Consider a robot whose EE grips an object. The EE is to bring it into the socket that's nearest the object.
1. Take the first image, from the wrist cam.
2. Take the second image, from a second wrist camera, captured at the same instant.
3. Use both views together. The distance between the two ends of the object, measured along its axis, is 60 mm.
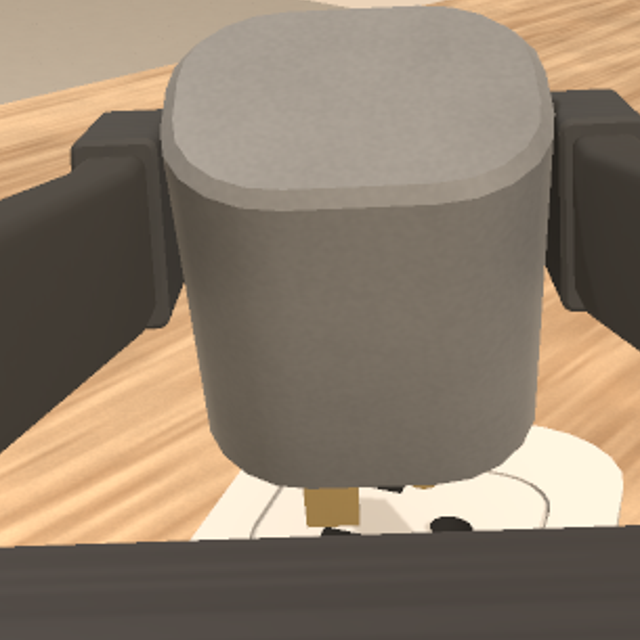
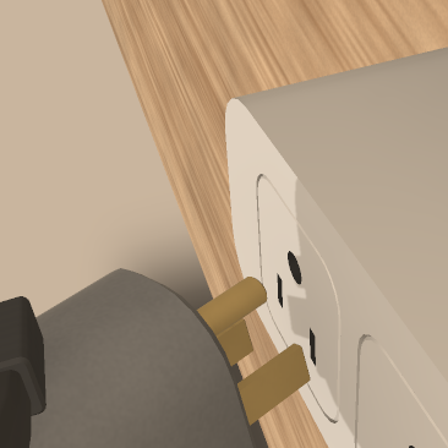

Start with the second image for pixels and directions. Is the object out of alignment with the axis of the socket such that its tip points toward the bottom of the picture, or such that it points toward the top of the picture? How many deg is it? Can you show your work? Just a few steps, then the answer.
Tip at [266, 319]
30 mm back along its center line: [119, 420]
If it were straight, that would be at [85, 363]
The difference has a component of 61.4 px toward the bottom of the picture
At about 6.88 px/mm, that's 61.4 / 6.88 = 8.9 mm
Its rear end leans asin(8.9 / 30) = 17° that way, so its tip points toward the top of the picture
So: Up, 17 degrees
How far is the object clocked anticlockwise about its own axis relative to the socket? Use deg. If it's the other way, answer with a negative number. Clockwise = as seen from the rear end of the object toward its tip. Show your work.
Across its tip, its midline runs from [254, 275] to [278, 361]
Matched to the socket, that would run from [266, 282] to [267, 354]
So it's rolled about 17° anticlockwise
So: +17
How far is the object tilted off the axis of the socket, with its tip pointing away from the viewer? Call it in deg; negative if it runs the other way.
+18
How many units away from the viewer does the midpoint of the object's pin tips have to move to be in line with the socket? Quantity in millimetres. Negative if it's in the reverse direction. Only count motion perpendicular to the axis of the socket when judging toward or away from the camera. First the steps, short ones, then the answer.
The second image: tip at [266, 319], socket at [295, 295]
The first image: tip at [375, 477], socket at [404, 518]
Let g be the gap along the axis, d the offset away from the second image's camera, and s the offset downward in the second image
s ≈ 2.6 mm
In the second image it looks 5.3 mm out along the axis: 0.96 g + 0.27 d = 5.3
In the first image it looks -3.9 mm across the axis (right is positive): -0.6 d - 0.8 s = -3.9
Solving: g = 4.7 mm, d = 3.0 mm
So: -3.0
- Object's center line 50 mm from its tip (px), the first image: [359, 172]
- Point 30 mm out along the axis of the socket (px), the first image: [421, 291]
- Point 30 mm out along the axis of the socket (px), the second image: [111, 339]
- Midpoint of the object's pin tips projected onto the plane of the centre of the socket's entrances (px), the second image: [295, 312]
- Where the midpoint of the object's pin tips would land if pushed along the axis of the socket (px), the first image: [372, 511]
